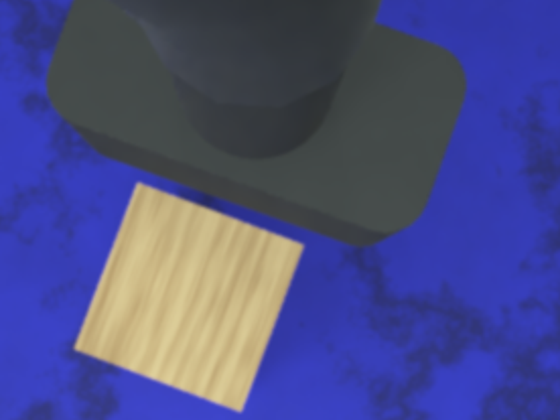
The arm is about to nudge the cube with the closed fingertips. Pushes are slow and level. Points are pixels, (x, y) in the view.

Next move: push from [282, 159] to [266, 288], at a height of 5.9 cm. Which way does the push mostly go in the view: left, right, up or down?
down

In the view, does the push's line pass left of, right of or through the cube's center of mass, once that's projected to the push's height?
Right of it

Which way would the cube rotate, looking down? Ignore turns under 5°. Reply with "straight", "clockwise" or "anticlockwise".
clockwise
